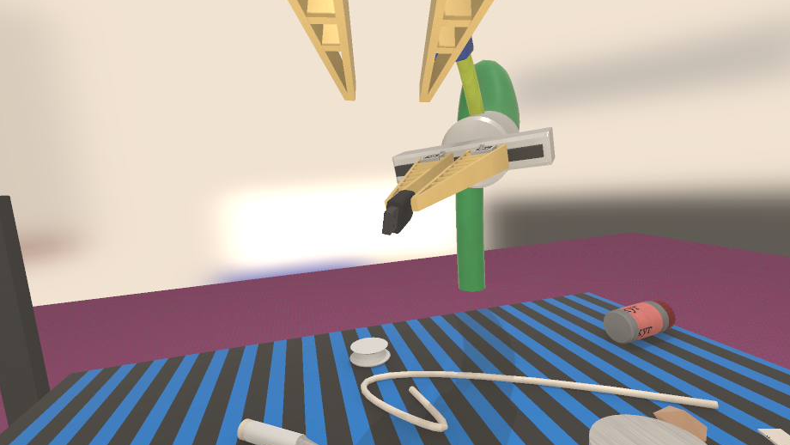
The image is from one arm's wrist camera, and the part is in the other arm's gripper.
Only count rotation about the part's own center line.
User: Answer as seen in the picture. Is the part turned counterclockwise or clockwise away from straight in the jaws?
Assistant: clockwise

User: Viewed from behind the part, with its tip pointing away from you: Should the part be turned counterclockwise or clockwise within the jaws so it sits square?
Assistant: clockwise

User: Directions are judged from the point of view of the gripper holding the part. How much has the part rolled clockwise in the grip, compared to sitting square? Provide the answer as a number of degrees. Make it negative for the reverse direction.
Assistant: -18

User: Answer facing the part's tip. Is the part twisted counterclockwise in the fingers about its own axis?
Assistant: no
